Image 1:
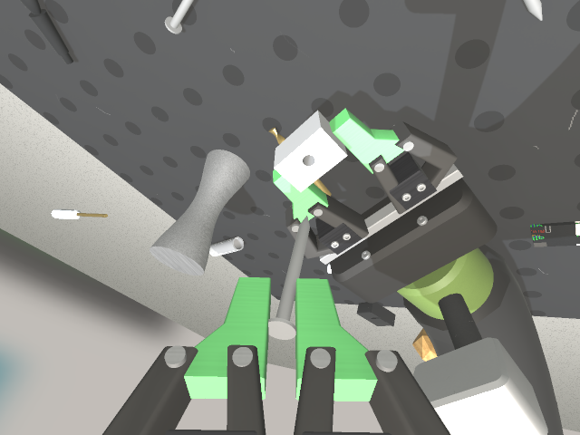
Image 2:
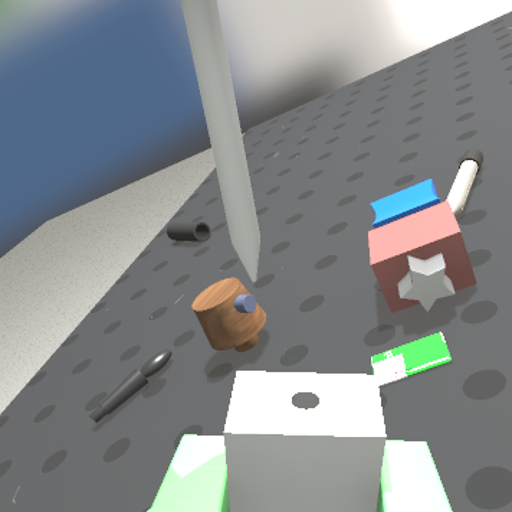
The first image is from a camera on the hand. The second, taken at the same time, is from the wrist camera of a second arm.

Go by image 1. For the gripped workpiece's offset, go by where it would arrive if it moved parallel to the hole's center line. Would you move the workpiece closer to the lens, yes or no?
Yes
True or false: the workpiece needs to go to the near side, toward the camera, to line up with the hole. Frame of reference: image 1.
True
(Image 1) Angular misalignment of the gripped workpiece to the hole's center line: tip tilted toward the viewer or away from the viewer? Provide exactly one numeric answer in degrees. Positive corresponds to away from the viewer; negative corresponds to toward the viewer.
-2
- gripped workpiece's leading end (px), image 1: (306, 216)
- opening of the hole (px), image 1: (308, 161)
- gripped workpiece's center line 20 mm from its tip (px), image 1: (298, 254)
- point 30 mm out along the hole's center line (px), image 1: (312, 202)
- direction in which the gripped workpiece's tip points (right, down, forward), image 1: [0.19, -0.63, 0.75]
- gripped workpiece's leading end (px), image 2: (254, 281)
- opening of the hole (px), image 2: (305, 396)
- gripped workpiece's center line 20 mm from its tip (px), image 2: (224, 130)
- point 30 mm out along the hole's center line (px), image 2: (310, 234)
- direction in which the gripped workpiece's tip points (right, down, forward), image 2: [0.14, 0.88, 0.46]
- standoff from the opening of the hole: 25.2 mm
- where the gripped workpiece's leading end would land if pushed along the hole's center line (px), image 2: (258, 418)
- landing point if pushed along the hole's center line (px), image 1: (304, 181)
